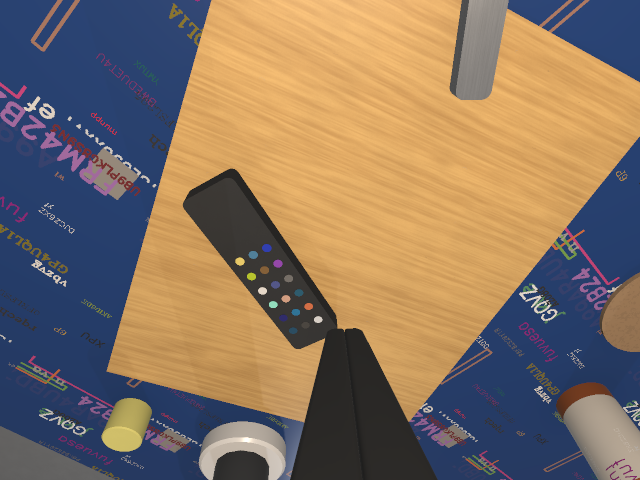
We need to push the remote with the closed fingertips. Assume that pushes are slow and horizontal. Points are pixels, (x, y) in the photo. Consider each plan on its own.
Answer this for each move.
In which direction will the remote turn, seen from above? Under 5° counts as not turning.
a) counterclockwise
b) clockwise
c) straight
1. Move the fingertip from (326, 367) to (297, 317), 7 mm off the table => c
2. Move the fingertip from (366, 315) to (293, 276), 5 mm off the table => b
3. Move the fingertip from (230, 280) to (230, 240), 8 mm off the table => b
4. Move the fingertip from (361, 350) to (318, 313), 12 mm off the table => c
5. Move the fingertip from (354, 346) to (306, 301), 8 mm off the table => c
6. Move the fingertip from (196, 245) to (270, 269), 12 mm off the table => b
